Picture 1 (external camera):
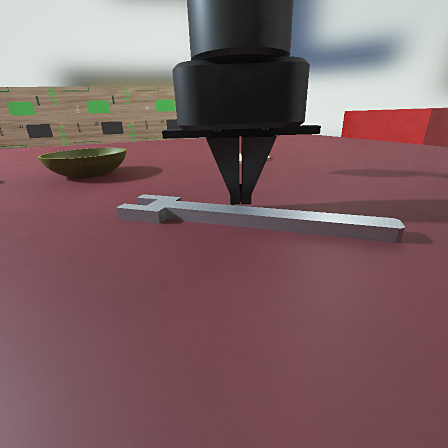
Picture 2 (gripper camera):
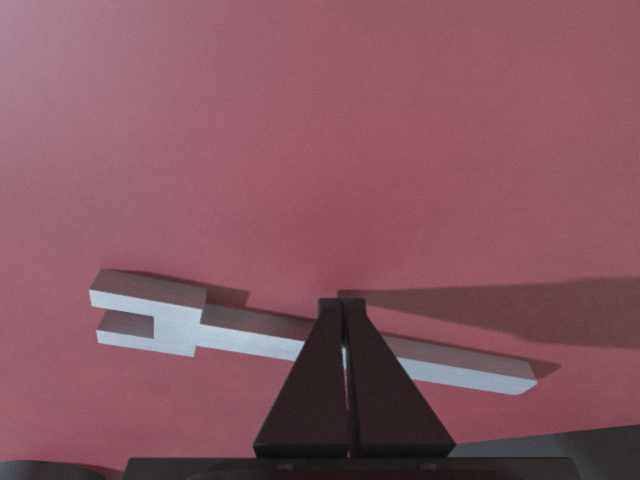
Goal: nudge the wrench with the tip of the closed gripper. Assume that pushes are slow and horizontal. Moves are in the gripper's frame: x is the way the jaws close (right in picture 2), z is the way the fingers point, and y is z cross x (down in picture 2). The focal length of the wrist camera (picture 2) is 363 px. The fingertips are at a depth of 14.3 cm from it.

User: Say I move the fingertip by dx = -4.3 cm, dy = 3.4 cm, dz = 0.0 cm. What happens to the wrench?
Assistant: It slides, and turns counterclockwise by about 15° (seen from above).

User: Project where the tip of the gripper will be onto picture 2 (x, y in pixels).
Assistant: [243, 348]

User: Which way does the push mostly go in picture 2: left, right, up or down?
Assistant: left

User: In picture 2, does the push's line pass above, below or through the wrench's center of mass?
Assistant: Above it
